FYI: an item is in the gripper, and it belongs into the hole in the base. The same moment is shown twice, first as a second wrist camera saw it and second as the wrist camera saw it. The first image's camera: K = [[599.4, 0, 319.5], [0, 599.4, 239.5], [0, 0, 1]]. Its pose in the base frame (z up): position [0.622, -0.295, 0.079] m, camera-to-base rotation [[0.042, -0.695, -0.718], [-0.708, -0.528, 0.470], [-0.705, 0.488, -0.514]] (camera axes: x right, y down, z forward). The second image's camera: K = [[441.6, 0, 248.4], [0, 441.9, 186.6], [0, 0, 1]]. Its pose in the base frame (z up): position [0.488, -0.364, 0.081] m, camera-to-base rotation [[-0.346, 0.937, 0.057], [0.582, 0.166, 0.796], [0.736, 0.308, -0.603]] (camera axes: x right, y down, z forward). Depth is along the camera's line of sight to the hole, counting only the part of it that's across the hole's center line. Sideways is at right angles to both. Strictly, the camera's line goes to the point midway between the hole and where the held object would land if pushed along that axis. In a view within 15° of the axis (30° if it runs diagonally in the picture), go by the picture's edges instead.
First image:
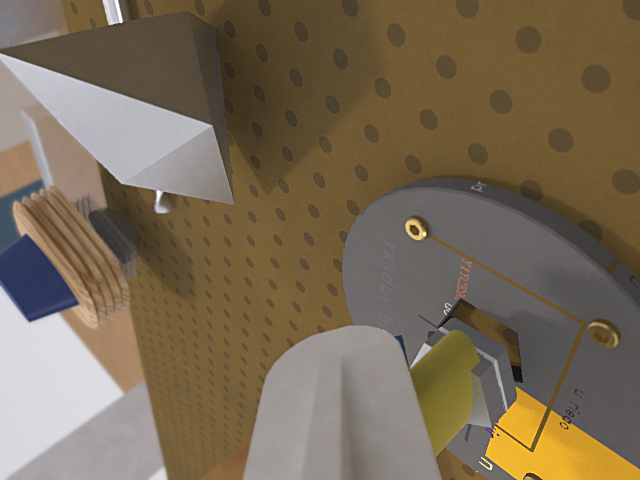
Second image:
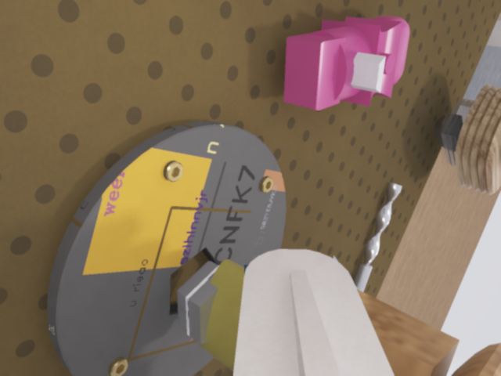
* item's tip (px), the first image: (476, 359)
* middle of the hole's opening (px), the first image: (480, 343)
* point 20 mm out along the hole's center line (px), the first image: (417, 407)
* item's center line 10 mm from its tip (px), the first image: (445, 391)
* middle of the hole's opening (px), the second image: (195, 283)
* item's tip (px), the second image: (200, 294)
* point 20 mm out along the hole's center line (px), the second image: (249, 318)
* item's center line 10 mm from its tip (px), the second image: (227, 312)
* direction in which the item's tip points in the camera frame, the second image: [-0.74, -0.30, 0.60]
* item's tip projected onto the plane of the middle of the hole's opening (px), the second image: (189, 286)
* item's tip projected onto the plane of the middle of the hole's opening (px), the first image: (489, 345)

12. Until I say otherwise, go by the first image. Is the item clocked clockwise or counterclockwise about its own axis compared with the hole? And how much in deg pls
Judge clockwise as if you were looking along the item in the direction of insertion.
counterclockwise, 5 deg

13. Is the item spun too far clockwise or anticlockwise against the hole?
anticlockwise

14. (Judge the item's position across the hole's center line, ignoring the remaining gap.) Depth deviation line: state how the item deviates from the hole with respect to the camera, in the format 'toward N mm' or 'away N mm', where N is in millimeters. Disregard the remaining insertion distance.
toward 1.4 mm

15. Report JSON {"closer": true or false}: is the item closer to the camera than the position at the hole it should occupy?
{"closer": true}

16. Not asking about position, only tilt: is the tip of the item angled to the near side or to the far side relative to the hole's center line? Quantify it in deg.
near side, 1 deg
